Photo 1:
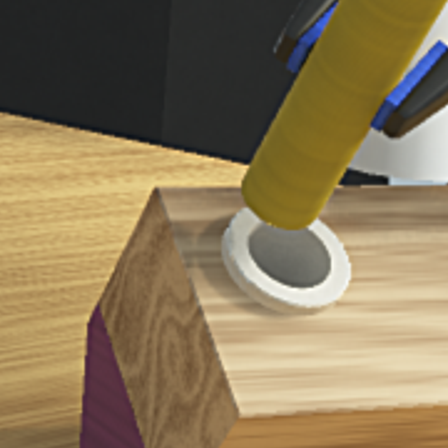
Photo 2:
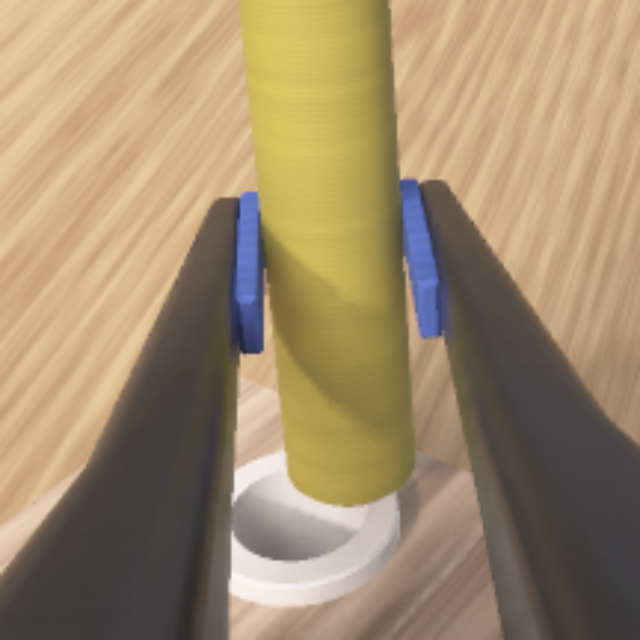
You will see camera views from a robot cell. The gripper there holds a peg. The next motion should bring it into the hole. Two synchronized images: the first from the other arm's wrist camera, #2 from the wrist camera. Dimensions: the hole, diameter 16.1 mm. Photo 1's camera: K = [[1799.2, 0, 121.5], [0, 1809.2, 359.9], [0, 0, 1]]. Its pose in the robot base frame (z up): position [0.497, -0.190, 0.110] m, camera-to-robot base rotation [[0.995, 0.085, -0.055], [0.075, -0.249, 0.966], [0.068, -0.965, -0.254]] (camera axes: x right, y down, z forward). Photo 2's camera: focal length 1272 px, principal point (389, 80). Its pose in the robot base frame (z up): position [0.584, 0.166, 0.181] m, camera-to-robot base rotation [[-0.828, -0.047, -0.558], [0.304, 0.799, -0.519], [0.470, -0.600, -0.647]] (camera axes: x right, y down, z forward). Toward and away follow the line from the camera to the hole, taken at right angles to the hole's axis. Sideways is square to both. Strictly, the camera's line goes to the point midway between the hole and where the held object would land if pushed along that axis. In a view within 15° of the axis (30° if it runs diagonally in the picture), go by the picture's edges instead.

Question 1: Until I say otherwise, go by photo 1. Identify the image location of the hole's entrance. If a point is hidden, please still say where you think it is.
(289, 252)

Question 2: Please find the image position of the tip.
(277, 202)

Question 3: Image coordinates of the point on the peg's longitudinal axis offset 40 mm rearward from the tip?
(371, 38)

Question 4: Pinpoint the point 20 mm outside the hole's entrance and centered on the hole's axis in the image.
(334, 178)

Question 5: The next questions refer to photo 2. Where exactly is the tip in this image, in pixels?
(351, 469)

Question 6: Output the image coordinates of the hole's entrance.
(298, 511)

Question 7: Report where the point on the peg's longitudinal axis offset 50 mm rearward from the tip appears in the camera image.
(319, 65)

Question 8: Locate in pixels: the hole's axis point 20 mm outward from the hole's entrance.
(284, 369)

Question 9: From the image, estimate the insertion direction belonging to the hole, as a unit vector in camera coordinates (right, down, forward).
[0.05, 0.92, 0.38]

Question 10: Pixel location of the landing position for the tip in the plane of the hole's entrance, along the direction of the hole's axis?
(355, 515)

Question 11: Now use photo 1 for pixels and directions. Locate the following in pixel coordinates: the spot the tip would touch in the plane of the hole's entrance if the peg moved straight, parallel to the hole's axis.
(263, 226)

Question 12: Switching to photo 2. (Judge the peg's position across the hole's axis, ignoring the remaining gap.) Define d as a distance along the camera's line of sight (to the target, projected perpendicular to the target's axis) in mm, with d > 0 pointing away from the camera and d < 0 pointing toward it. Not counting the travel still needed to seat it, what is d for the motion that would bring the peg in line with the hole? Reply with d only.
1.8

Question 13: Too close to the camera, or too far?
Too close.

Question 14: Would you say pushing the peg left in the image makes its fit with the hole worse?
No

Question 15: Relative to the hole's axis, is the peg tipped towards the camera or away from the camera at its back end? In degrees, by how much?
0°
